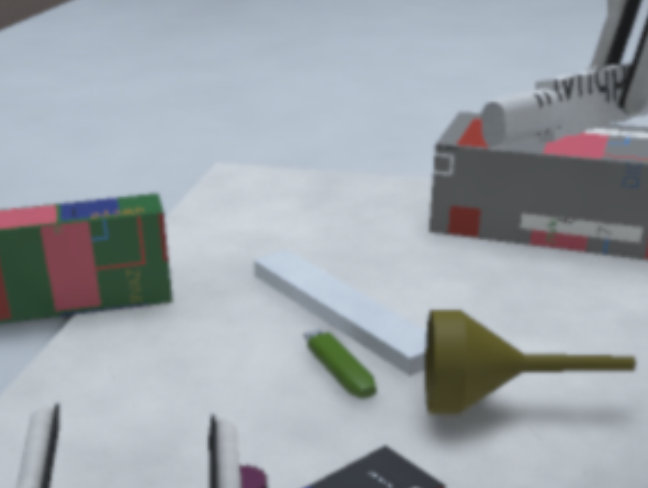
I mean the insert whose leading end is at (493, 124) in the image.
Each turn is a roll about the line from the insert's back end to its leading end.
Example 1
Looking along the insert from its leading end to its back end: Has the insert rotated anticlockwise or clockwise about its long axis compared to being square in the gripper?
anticlockwise
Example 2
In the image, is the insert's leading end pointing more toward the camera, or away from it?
toward
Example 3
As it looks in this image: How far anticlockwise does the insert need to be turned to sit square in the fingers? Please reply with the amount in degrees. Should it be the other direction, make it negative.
-9.8
